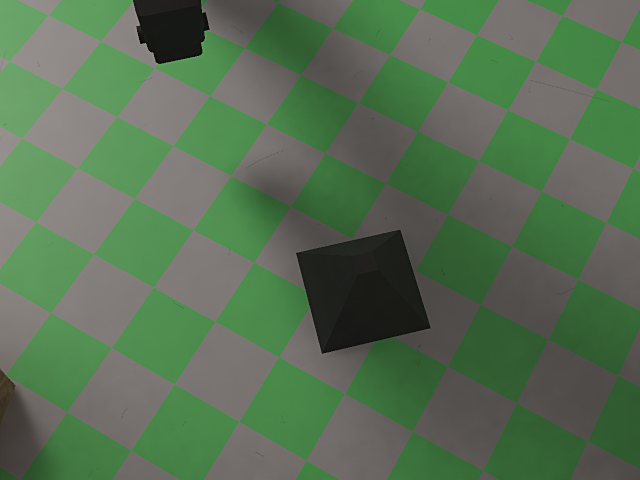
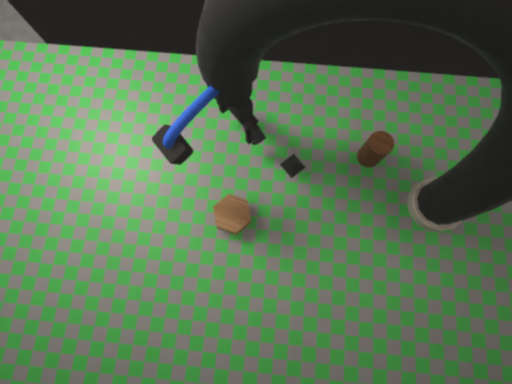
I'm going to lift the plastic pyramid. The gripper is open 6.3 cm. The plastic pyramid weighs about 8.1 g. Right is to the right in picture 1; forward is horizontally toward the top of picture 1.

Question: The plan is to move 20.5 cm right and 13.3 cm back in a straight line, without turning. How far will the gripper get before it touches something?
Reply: About 18.4 cm
